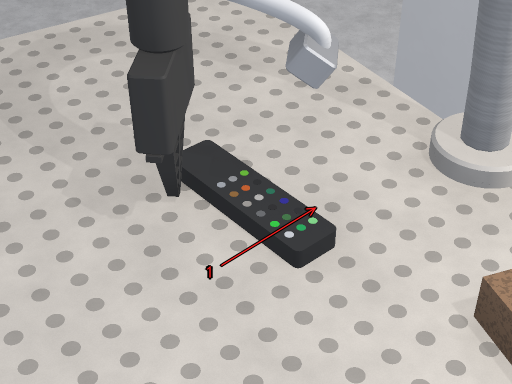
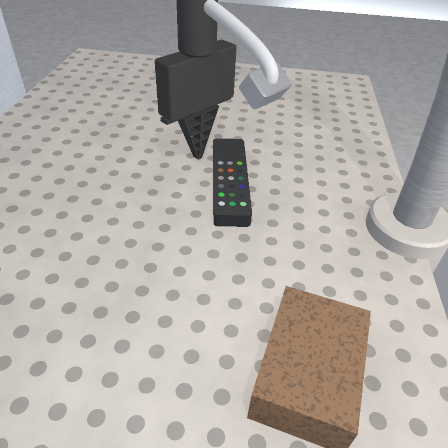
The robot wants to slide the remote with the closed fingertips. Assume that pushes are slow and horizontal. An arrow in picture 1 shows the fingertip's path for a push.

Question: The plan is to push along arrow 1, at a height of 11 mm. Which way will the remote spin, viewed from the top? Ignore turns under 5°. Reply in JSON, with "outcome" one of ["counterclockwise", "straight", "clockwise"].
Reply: {"outcome": "counterclockwise"}
